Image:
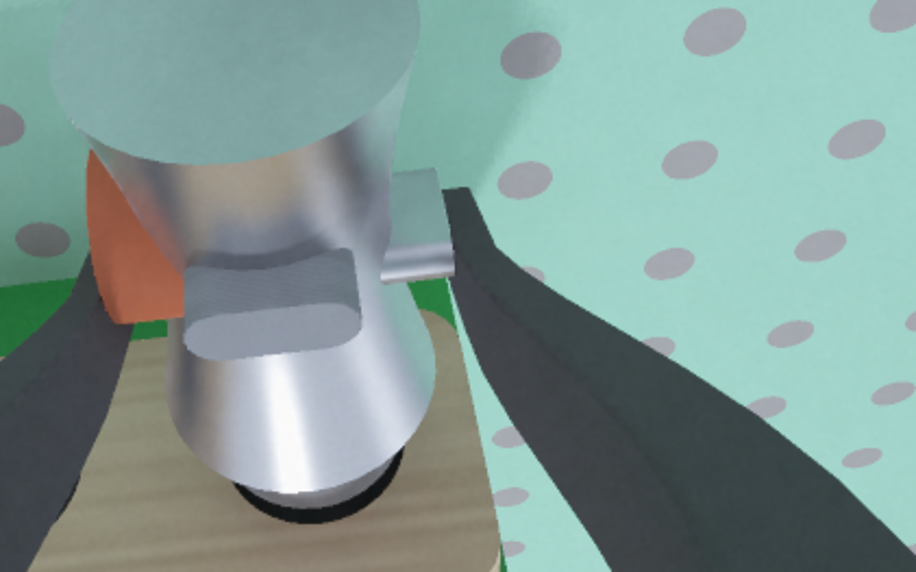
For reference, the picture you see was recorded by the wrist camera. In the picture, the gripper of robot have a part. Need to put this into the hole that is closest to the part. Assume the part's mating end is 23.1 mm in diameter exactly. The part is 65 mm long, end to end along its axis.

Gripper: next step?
It's lined up and straight, so guide it straight in.

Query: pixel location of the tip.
(310, 426)

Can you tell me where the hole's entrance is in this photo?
(313, 437)

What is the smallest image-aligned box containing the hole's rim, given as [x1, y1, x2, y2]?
[223, 360, 404, 524]

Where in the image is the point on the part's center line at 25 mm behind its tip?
(287, 308)

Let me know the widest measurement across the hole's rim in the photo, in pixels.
183 px

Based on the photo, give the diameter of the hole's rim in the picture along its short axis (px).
162 px

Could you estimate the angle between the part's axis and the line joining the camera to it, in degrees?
31°

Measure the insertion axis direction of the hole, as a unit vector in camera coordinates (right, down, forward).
[0.12, 0.71, 0.70]

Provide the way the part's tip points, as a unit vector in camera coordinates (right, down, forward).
[0.12, 0.70, 0.70]

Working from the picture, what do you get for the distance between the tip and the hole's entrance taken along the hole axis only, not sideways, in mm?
2.8 mm

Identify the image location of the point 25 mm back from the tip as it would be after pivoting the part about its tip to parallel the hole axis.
(287, 307)
